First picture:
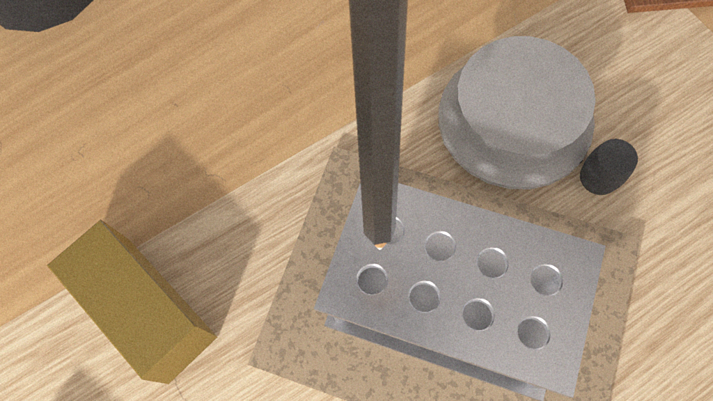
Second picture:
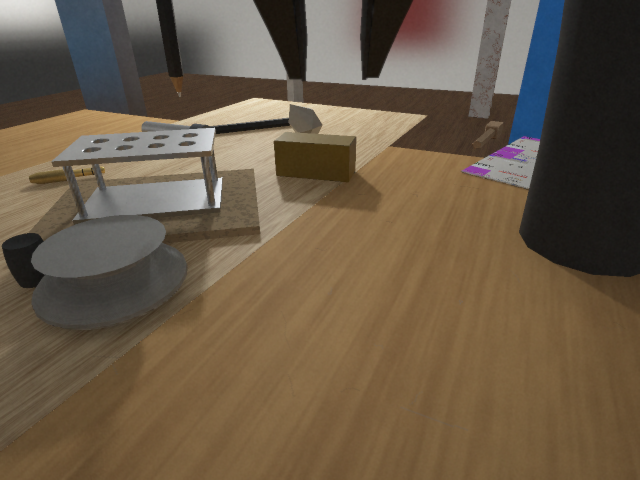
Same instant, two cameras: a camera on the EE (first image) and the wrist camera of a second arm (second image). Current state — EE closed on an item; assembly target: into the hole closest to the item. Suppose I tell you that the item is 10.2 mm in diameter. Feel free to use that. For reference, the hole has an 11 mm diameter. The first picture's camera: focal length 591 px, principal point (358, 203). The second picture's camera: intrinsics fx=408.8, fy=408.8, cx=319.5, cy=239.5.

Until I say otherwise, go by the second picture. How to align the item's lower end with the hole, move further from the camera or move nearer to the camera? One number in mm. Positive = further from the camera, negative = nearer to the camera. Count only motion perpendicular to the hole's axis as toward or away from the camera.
4.8
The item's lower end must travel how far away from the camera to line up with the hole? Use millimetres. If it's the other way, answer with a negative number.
4.8
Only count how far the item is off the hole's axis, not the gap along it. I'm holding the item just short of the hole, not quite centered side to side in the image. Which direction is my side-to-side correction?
Rightward.
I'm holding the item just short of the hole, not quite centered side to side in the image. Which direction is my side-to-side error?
Leftward.
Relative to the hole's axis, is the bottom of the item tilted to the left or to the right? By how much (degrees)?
left, 1°
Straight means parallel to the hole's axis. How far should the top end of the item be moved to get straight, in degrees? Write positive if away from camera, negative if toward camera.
+7°
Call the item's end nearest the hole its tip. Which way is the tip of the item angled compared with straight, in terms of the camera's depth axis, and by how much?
Away from the camera, 7°
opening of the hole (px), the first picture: (372, 279)
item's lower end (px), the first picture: (379, 248)
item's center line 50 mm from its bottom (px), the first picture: (379, 172)
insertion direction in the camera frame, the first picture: [0.04, 0.34, 0.94]
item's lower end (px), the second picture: (179, 96)
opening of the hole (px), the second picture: (190, 135)
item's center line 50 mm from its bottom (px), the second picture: (166, 13)
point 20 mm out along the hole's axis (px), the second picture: (185, 106)
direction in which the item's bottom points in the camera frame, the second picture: [-0.04, 0.80, 0.59]
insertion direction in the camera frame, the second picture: [0.02, 0.86, 0.50]
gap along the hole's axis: 27.7 mm
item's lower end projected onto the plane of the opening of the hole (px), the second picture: (187, 137)
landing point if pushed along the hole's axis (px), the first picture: (380, 268)
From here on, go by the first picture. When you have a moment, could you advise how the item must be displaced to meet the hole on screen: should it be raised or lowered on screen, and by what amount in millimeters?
Lowered, 4.3 mm
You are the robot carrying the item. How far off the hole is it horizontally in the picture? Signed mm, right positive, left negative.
+3.1 mm
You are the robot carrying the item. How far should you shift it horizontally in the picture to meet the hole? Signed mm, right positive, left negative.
-3.1 mm
